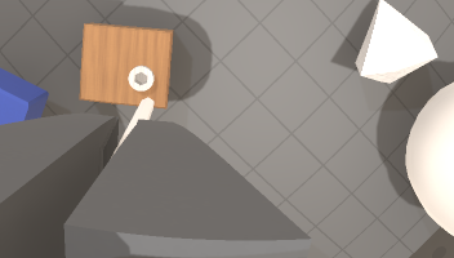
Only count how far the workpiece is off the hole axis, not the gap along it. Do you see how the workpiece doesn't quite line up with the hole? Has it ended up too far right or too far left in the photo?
It's ended up too far right.
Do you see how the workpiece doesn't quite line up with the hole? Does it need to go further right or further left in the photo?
It needs to go further left.
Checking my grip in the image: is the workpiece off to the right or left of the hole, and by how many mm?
Right, 4.7 mm
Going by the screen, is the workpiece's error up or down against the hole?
The error is down on the screen.
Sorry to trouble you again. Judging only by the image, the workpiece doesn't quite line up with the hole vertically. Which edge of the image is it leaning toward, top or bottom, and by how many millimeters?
Bottom, 4.5 mm
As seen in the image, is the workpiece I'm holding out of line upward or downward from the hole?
downward
